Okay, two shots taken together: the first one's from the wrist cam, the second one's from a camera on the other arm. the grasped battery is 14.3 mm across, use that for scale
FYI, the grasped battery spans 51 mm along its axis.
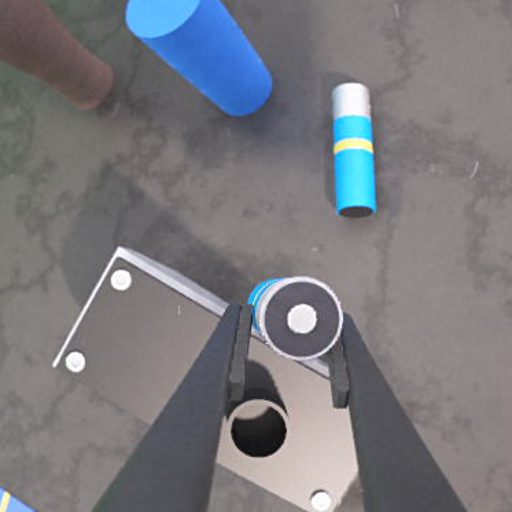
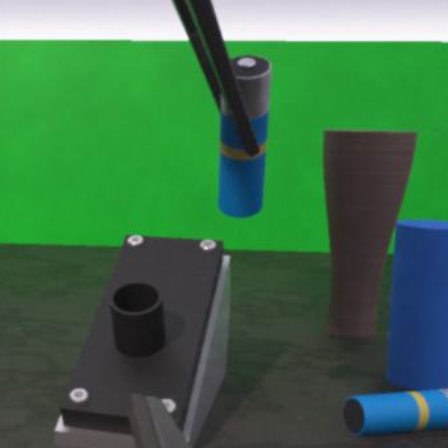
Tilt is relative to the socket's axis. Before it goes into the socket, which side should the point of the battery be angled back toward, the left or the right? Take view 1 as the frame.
It should be angled back toward the right.
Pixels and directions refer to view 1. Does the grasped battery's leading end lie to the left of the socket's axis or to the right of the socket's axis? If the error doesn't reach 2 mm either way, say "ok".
Right
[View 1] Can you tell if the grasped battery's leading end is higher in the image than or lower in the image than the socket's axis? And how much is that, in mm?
Higher, 37.2 mm
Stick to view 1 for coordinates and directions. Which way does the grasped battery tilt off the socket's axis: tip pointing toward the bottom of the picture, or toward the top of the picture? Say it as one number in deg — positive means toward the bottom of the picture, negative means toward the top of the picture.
0.8
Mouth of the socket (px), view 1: (258, 431)
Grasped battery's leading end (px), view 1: (276, 308)
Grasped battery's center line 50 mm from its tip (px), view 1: (302, 319)
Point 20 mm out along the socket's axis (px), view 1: (259, 448)
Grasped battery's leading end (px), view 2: (240, 205)
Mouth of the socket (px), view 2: (135, 297)
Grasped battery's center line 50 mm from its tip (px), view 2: (246, 65)
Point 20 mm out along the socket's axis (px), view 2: (131, 252)
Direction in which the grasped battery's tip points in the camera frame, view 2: [0.12, 0.74, 0.67]
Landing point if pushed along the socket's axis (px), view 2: (239, 277)
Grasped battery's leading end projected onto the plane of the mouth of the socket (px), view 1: (272, 303)
